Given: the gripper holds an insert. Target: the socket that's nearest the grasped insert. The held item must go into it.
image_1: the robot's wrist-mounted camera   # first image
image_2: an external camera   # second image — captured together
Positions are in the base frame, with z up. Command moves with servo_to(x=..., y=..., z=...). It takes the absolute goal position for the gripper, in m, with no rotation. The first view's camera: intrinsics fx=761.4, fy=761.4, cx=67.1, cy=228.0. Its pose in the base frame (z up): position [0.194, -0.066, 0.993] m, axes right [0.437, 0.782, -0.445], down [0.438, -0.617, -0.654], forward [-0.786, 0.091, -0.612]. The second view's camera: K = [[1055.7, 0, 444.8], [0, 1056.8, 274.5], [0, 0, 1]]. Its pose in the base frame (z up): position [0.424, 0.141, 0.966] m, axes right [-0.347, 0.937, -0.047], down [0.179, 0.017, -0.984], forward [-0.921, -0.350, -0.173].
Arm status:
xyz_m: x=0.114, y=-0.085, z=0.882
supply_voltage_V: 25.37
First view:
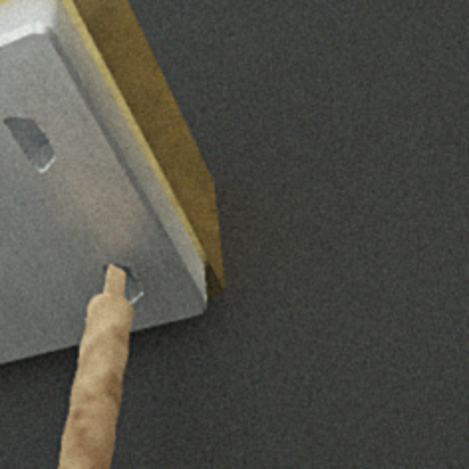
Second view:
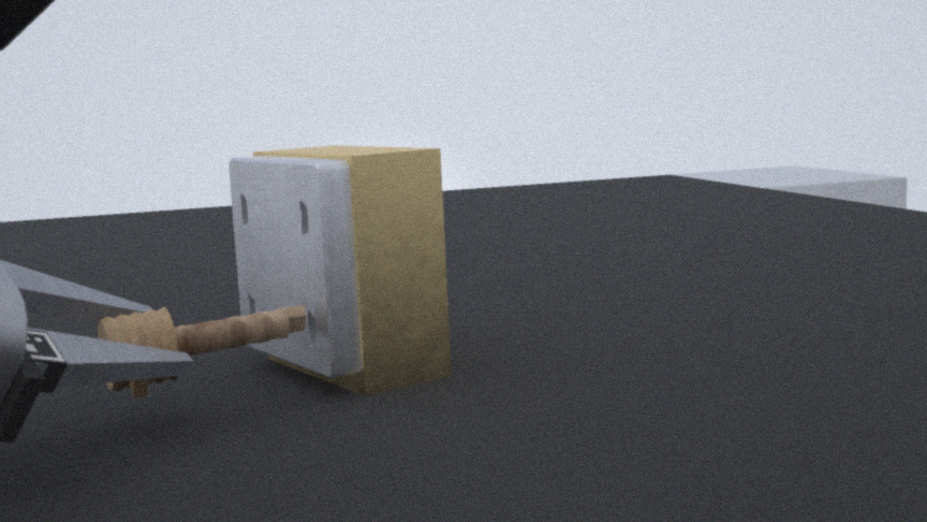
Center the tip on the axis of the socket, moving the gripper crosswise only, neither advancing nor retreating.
servo_to(x=0.114, y=-0.085, z=0.878)
